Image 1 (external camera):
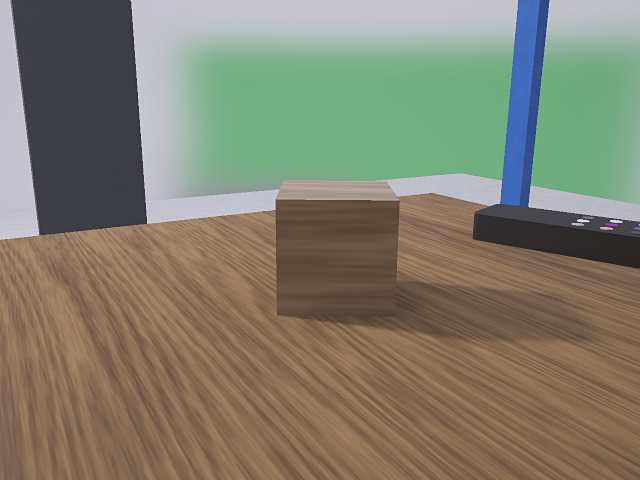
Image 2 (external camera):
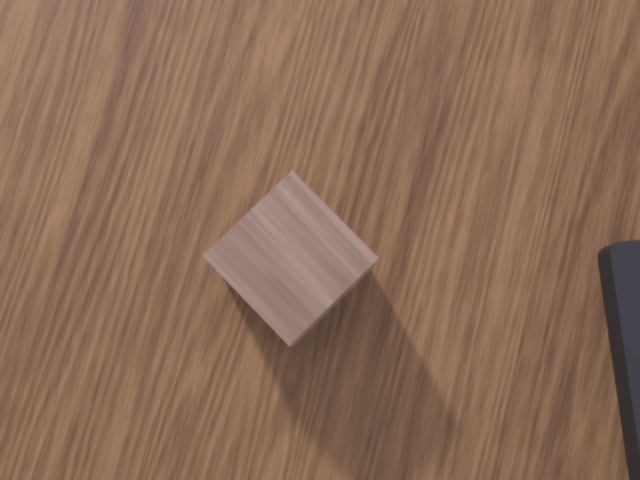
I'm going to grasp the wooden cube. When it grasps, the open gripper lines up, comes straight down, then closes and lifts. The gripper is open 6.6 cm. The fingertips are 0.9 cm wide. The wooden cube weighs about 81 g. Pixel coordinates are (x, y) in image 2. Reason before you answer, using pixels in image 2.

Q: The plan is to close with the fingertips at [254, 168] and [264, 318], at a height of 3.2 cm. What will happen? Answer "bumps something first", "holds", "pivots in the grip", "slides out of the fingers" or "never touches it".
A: Way in: a finger hits the wooden cube at [271, 320].
Answer: bumps something first
